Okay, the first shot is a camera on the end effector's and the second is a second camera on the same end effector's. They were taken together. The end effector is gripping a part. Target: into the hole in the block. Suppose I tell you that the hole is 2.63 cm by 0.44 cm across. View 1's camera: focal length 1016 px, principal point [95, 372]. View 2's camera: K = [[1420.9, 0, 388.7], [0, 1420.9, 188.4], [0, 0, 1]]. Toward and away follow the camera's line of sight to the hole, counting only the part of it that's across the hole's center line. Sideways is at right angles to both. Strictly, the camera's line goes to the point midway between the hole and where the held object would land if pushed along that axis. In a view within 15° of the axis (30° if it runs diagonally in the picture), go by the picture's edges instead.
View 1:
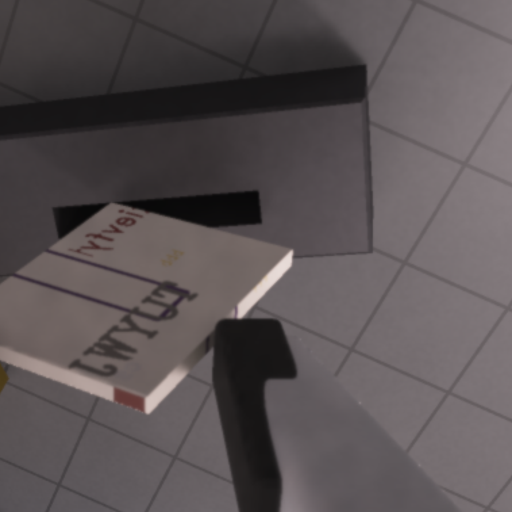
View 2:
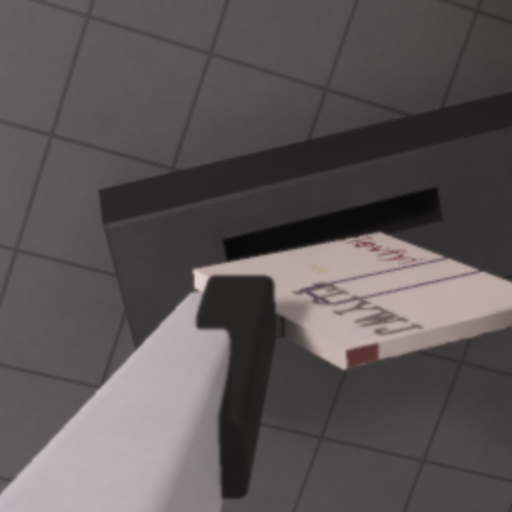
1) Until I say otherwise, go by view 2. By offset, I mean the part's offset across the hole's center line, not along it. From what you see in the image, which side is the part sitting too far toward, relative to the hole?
The left
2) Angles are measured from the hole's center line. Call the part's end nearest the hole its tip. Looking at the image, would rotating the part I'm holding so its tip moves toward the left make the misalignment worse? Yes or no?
Yes
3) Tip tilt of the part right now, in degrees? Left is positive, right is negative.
+20°
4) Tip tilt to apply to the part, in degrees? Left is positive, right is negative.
-20°
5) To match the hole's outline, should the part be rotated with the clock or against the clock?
against
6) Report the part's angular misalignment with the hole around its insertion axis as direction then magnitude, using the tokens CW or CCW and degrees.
CW 10
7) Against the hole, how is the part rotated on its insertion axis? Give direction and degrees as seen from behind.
Clockwise 10°
